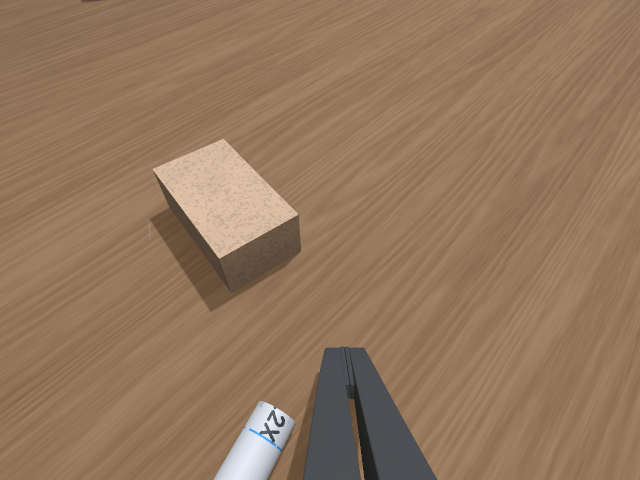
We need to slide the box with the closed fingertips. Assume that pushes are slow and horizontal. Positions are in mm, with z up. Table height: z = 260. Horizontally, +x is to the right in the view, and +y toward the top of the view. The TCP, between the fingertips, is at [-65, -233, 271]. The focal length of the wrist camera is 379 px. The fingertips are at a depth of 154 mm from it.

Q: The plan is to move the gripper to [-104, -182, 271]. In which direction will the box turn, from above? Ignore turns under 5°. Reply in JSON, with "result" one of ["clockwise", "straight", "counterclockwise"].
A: {"result": "straight"}

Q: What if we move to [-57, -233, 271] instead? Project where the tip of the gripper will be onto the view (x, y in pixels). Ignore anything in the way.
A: [362, 352]
